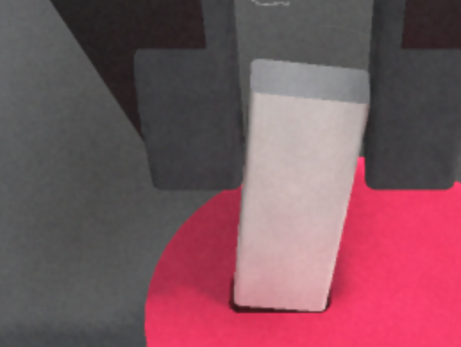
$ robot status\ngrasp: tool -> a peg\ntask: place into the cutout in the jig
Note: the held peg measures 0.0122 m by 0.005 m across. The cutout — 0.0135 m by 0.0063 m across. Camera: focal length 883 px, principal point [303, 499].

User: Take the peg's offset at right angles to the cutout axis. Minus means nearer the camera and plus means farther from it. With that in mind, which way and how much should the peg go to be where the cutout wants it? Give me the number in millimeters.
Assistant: +0.9 mm
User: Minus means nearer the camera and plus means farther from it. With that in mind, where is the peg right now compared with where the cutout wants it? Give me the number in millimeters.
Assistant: -0.9 mm
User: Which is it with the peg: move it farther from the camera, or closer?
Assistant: Move it farther from the camera, 0.9 mm.
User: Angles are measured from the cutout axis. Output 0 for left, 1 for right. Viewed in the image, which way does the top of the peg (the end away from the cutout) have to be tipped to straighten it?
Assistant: 0
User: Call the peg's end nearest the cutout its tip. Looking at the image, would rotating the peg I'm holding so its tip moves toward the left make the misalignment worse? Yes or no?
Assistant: Yes
